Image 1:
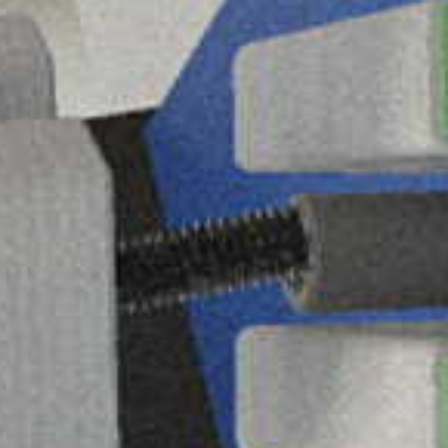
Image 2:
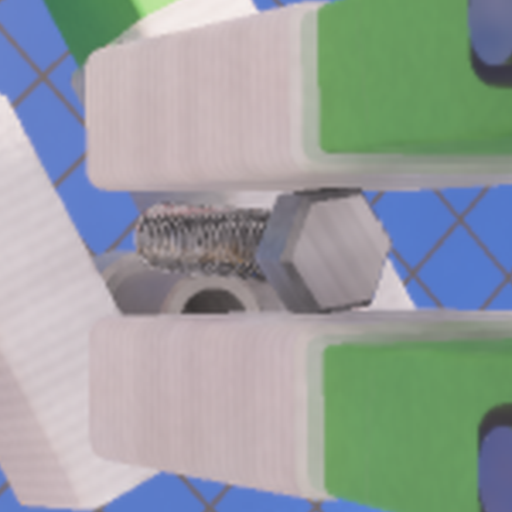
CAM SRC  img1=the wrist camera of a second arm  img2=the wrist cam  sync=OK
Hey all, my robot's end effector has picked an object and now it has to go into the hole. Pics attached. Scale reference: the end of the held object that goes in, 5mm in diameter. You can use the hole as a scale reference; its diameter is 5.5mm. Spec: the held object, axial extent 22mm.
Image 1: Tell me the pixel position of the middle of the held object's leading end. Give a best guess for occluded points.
(306, 237)
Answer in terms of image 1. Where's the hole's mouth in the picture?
(294, 254)
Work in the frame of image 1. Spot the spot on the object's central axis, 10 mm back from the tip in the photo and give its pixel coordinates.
(153, 269)
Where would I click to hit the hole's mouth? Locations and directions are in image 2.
(213, 325)
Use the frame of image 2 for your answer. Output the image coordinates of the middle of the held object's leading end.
(161, 236)
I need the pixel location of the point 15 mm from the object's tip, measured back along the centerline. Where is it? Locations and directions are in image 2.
(278, 246)
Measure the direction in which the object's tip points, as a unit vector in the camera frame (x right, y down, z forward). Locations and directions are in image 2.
[-0.53, 0.00, 0.85]
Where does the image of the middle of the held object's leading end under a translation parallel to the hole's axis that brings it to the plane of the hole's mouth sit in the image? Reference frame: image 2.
(154, 236)
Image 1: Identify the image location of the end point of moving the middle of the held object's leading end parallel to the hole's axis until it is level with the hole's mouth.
(331, 237)
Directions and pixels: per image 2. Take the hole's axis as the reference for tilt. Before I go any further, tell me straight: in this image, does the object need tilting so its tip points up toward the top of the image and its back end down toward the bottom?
No
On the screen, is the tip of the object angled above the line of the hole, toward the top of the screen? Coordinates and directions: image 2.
Yes
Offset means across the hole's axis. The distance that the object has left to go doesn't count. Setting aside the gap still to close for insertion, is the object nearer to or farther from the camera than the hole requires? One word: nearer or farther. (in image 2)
nearer
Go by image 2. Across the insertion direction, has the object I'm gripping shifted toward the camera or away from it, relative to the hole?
It has shifted toward the camera.
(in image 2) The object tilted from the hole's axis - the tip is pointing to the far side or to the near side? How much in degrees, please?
13.2° to the near side
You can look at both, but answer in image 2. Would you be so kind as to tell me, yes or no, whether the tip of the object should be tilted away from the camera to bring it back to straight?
Yes
